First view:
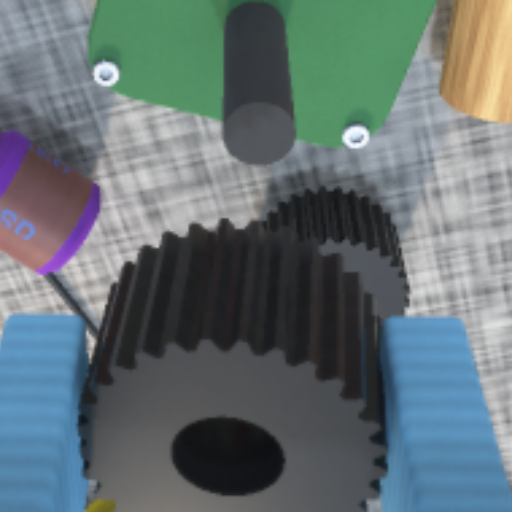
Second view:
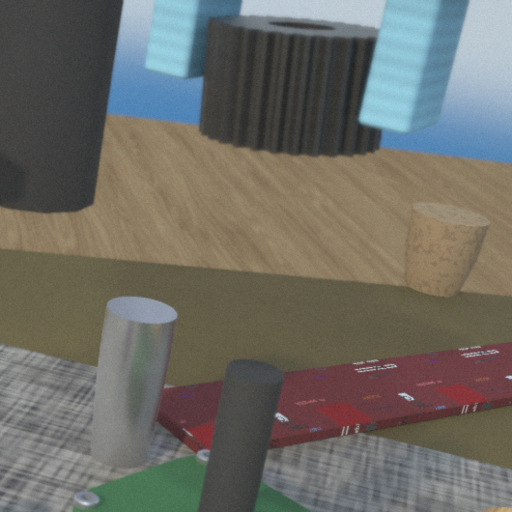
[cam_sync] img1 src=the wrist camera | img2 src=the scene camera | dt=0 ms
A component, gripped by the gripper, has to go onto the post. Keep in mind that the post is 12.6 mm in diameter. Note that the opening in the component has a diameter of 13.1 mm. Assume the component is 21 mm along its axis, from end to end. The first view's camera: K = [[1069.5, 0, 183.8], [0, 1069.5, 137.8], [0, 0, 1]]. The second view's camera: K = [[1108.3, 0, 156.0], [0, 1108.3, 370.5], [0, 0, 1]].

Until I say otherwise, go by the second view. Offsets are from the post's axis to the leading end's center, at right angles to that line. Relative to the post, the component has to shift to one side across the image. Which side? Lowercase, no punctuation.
right

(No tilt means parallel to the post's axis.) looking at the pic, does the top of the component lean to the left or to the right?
left

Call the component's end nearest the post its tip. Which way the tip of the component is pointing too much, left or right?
It points too much to the right.

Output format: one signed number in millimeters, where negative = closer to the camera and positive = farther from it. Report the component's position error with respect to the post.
1.3
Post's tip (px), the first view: [259, 134]
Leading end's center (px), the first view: [241, 329]
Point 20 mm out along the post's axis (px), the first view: [262, 200]
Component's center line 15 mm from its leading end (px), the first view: [232, 415]
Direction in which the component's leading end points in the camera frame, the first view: [0.12, -0.53, 0.84]
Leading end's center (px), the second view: [288, 137]
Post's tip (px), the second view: [255, 371]
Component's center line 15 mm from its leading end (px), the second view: [298, 59]
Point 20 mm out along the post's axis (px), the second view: [274, 284]
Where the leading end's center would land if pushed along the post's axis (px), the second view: [241, 366]
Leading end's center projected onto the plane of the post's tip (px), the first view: [239, 133]
